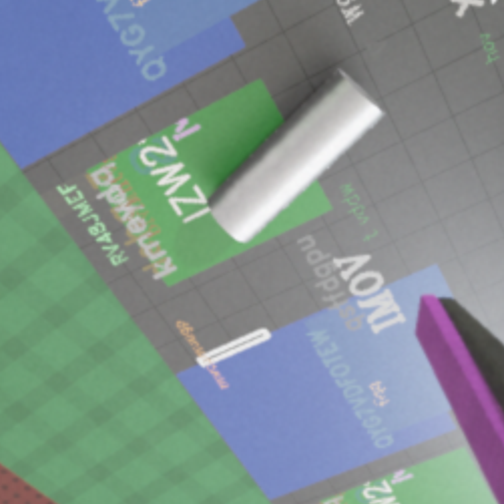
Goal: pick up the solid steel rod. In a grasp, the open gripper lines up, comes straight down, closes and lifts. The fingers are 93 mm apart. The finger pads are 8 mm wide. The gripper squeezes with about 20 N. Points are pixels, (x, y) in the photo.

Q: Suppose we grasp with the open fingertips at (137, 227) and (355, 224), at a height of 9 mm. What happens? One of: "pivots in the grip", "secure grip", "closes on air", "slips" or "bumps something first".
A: slips
